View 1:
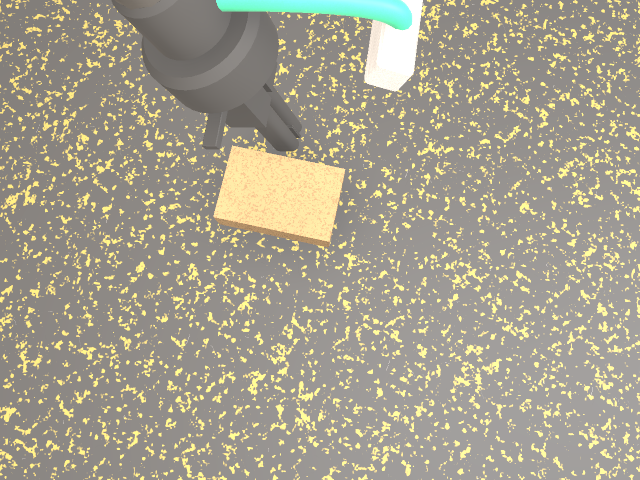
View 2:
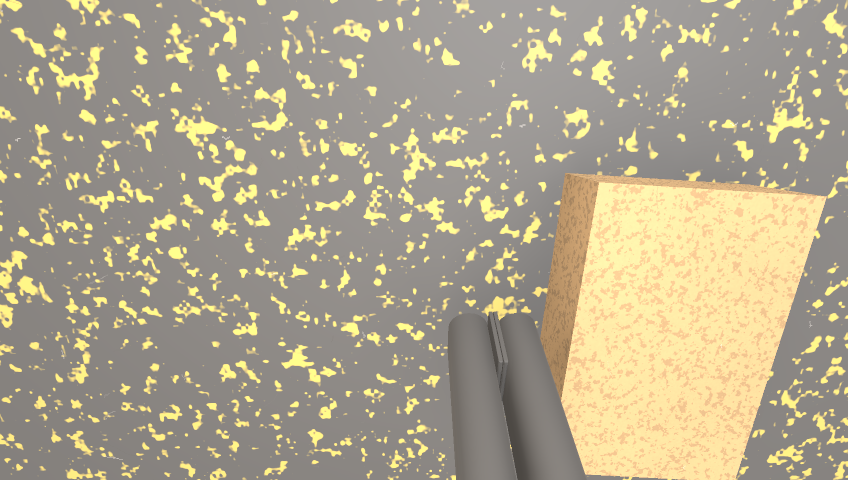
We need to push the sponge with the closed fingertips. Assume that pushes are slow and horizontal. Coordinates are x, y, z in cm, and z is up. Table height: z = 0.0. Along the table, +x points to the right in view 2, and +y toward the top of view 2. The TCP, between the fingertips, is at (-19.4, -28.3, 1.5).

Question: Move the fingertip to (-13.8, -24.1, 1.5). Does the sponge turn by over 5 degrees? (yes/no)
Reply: yes

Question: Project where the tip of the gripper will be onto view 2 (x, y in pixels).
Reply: (683, 209)

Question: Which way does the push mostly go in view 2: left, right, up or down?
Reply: right

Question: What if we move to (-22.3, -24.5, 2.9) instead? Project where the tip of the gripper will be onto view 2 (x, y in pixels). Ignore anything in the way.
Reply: (394, 231)

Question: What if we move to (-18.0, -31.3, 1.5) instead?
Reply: (526, 413)
